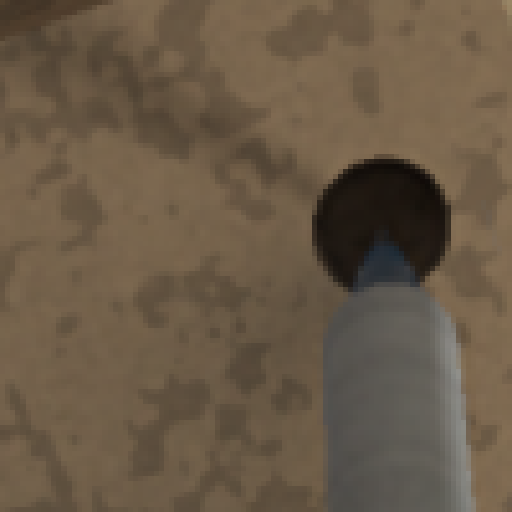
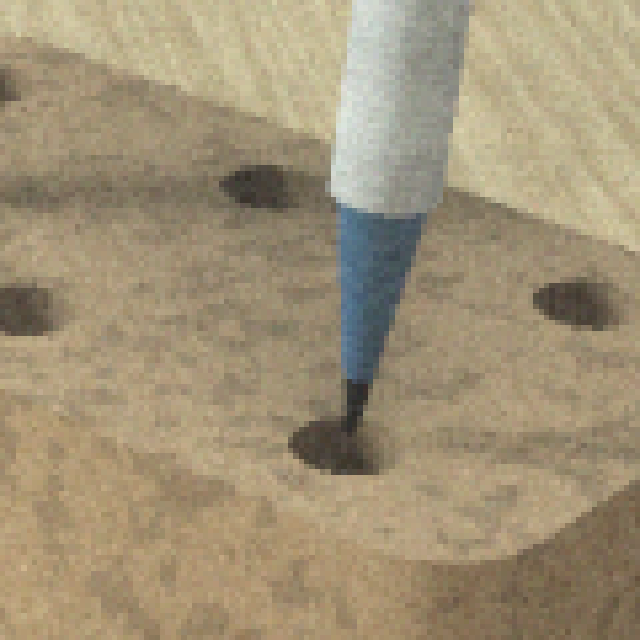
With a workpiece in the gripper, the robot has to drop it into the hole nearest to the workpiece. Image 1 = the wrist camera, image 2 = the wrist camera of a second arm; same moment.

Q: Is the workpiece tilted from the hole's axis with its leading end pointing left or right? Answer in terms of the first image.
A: right

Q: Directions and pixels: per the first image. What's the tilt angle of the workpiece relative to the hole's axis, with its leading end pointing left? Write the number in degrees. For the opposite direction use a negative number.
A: -4

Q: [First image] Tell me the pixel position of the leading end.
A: (382, 234)

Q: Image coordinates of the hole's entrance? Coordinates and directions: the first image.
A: (381, 228)

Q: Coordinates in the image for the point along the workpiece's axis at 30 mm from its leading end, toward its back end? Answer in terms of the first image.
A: (395, 454)

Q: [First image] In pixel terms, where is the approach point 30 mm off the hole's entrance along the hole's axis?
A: (433, 446)

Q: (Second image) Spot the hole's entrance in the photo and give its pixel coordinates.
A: (348, 446)

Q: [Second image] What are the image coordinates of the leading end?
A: (350, 432)

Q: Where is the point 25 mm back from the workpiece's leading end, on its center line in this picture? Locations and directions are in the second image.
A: (403, 64)

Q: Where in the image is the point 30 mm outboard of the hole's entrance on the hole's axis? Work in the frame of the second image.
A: (387, 5)

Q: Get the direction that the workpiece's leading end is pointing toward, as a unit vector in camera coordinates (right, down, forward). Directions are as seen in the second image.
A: [-0.09, 0.79, 0.60]

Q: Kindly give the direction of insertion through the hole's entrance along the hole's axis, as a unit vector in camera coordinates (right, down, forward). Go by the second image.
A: [-0.03, 0.78, 0.63]

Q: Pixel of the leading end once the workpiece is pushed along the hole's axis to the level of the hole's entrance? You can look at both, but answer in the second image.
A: (349, 445)

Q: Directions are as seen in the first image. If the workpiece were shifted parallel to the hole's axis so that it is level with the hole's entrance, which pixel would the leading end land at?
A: (380, 228)
